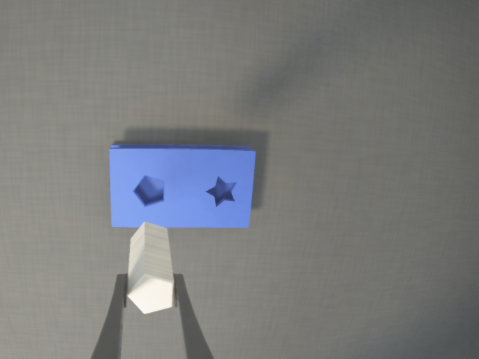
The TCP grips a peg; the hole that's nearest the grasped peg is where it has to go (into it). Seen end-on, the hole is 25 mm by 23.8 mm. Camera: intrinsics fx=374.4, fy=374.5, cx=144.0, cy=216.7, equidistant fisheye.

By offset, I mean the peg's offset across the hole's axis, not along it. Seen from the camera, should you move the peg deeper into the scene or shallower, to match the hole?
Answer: Shallower
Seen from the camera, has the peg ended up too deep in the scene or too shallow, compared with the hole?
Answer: Too deep
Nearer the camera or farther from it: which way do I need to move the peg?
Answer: Nearer the camera.
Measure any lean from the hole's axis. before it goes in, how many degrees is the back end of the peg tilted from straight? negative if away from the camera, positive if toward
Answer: -2.2°
